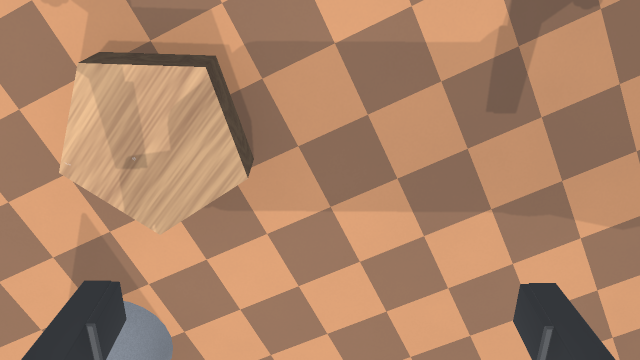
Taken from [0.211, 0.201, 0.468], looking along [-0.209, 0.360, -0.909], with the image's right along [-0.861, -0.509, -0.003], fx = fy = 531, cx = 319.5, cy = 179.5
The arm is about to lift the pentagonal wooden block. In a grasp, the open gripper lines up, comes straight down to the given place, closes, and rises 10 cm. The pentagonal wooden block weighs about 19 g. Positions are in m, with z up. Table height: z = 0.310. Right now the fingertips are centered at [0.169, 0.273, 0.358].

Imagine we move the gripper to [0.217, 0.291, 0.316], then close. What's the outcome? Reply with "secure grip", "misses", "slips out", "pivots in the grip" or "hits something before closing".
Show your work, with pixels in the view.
Open fingertips: [5, 194] and [316, 195]
Their height above the table: 0.006 m
Way in: clear.
The fingers overlap it by 0.009 m from their tips.
They meet a corner or a slope.
That's too steep for friction to hold.
Answer: slips out
